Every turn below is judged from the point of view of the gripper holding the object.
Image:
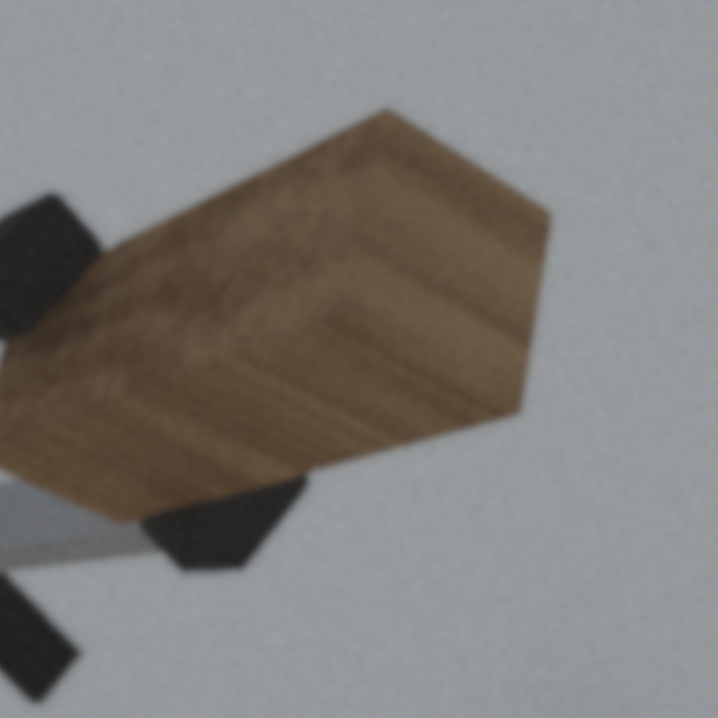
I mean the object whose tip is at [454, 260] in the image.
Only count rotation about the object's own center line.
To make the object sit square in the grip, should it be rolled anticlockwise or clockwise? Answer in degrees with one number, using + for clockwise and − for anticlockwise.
-22.8

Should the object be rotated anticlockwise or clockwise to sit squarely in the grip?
anticlockwise
